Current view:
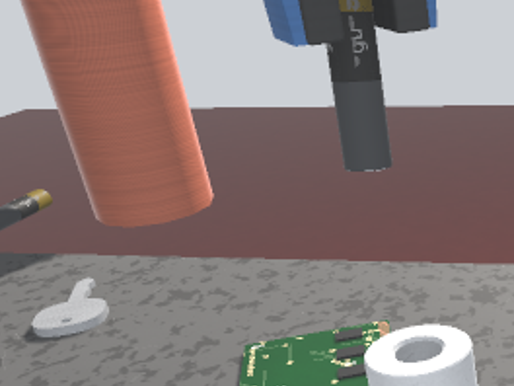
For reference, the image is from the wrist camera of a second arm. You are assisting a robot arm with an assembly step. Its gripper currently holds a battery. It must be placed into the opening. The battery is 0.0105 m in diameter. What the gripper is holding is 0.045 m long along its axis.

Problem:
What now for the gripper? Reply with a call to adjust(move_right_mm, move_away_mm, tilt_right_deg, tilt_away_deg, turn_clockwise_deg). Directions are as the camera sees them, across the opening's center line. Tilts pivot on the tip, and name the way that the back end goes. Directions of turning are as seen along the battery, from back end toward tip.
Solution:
adjust(3.8, -11.4, -2, -8, 0)

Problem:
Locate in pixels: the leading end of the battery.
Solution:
(368, 168)

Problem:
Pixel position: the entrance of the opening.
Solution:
(418, 348)

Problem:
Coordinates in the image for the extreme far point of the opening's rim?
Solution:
(416, 338)

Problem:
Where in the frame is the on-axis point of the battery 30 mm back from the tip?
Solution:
(349, 26)

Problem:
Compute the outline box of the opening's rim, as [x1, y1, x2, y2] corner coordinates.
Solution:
[394, 337, 441, 360]

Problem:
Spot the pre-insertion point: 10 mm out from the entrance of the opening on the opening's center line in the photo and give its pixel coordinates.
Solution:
(411, 311)

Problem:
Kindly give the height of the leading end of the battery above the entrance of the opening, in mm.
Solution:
41.1 mm

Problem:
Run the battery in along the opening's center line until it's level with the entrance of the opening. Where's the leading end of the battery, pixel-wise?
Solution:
(398, 330)
